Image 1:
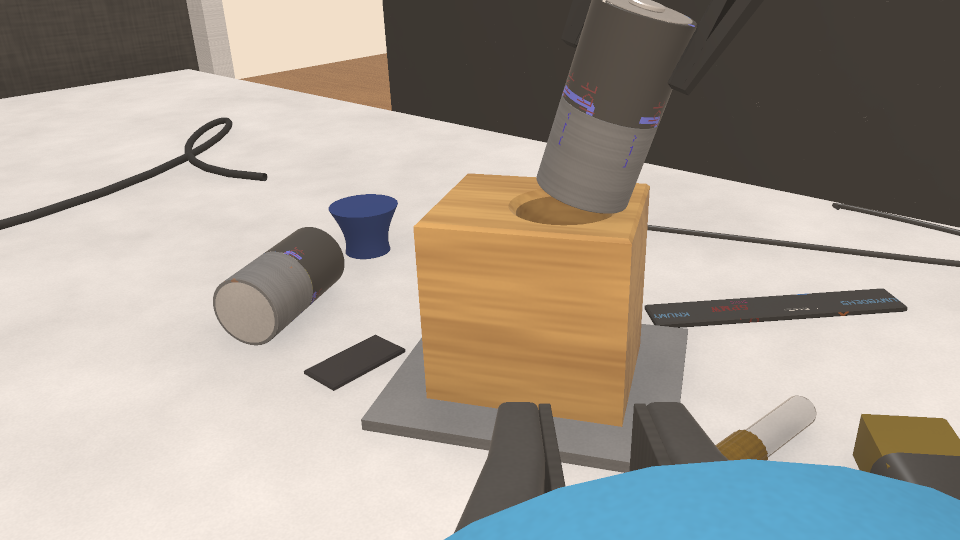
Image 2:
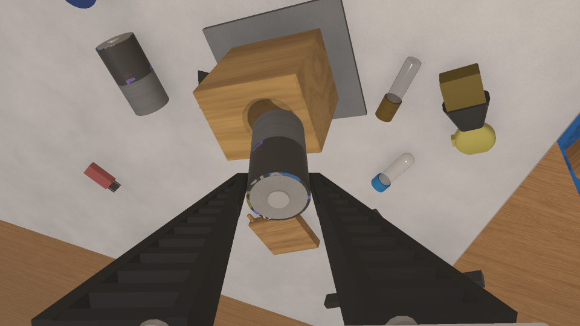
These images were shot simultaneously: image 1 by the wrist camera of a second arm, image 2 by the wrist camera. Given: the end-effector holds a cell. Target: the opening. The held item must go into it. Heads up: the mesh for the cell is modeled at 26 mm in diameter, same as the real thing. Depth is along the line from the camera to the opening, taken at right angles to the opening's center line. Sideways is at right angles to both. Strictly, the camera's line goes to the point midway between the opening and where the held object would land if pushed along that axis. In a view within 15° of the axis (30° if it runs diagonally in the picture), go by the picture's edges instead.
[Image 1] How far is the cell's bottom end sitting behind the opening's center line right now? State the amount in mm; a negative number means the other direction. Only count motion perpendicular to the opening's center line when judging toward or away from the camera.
-2.9

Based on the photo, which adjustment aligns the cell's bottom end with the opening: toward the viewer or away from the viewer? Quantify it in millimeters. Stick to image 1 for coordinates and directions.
away, 2.9 mm

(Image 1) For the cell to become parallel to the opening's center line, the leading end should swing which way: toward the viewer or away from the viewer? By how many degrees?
toward, 4 degrees

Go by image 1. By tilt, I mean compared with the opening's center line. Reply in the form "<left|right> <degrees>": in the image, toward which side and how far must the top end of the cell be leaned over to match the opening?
left 17

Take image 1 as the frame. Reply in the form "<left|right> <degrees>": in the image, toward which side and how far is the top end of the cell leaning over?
right 17

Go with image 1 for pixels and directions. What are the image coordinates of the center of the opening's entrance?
(564, 205)

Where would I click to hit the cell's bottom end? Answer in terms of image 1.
(581, 191)

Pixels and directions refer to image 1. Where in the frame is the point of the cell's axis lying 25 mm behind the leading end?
(611, 105)

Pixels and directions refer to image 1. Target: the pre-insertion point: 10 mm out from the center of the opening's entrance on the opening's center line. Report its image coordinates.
(564, 170)

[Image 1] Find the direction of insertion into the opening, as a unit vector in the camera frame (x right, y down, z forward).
[0.03, 0.91, 0.42]

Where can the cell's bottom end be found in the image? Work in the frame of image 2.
(278, 131)

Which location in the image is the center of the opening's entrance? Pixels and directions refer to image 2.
(270, 123)

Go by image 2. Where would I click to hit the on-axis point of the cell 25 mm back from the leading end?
(278, 161)

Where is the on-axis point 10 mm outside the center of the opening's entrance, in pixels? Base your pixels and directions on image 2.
(264, 135)

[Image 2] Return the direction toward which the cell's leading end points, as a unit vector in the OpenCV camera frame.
[-0.03, -0.60, 0.80]

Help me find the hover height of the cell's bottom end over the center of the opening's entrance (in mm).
5.1 mm

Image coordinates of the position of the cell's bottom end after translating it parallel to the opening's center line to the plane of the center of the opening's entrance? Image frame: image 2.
(281, 125)

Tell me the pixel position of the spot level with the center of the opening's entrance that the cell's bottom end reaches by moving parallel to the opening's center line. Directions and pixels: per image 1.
(581, 208)
